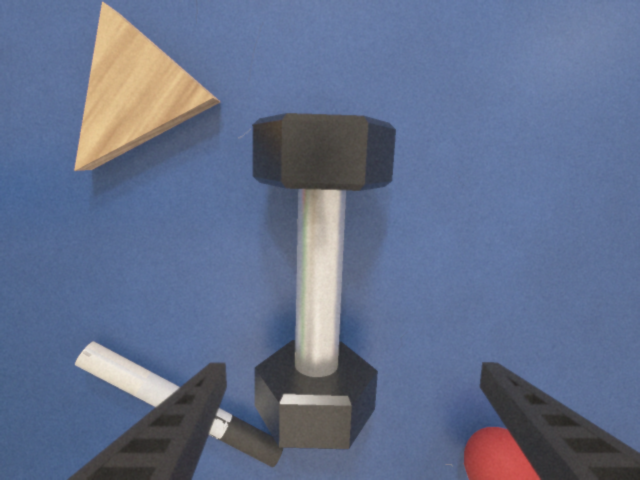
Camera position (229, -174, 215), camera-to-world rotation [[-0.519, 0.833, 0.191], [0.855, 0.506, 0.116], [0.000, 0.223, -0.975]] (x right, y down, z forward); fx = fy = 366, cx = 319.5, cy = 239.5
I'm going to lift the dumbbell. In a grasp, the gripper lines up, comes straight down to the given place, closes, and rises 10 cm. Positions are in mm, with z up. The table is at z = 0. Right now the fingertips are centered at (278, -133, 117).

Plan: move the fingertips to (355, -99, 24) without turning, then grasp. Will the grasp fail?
Yes
